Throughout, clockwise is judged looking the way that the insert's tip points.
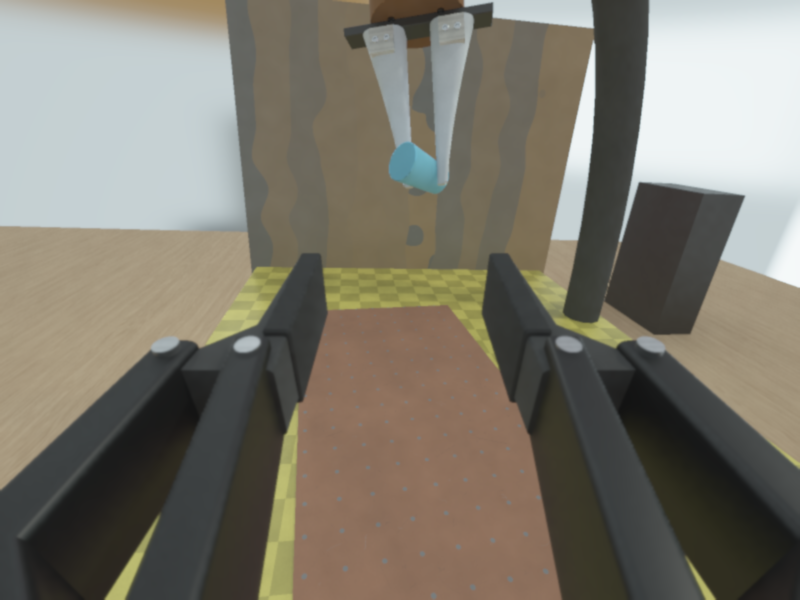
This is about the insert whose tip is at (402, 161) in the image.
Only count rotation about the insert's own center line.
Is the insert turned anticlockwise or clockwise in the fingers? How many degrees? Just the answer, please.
anticlockwise, 31 degrees

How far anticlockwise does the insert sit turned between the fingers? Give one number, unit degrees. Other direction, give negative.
31
